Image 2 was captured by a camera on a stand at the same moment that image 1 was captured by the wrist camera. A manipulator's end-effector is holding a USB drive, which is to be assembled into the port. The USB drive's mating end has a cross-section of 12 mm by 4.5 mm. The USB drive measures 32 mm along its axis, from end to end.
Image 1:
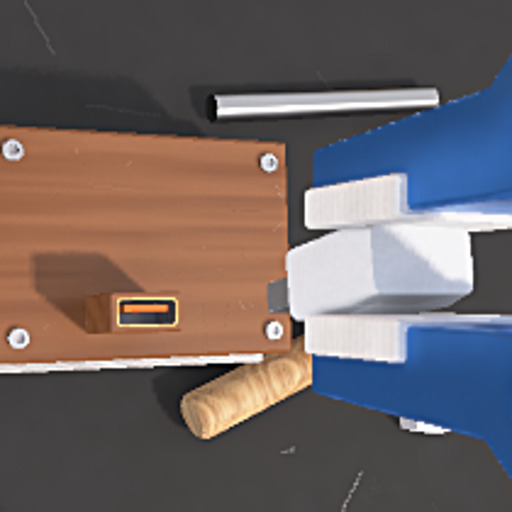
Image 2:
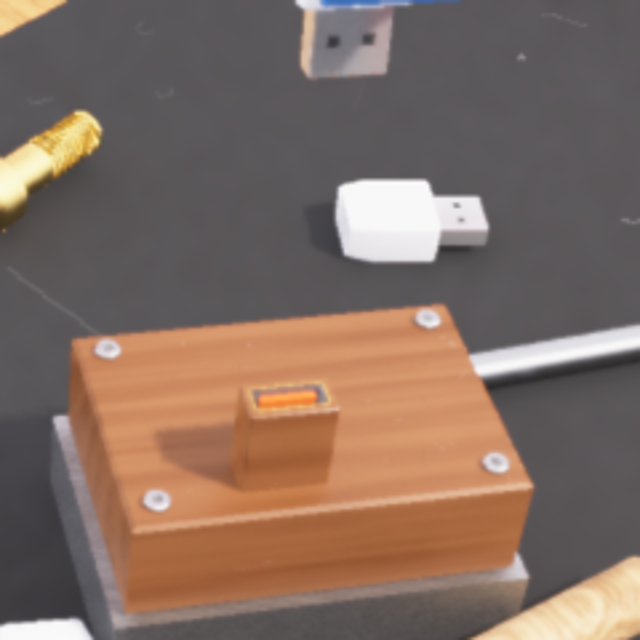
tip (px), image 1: (301, 298)
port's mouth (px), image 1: (147, 312)
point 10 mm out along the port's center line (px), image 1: (165, 310)
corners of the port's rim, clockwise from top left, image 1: (118, 300), (174, 299), (175, 323), (119, 325)
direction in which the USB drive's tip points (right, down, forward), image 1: [-0.44, 0.12, 0.89]
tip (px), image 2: (343, 69)
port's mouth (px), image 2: (289, 396)
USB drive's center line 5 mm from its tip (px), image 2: (346, 38)
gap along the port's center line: 0.0634 m
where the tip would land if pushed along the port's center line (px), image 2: (295, 396)
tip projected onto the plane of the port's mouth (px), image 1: (152, 312)

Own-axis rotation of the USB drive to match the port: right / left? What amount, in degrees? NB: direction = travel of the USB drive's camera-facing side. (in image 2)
0.8 degrees right

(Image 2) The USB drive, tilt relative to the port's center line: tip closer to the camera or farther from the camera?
closer

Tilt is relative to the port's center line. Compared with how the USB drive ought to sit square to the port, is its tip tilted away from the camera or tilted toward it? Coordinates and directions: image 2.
Toward it

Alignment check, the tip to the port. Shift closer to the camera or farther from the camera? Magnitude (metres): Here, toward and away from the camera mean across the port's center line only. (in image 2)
0.0004 m closer
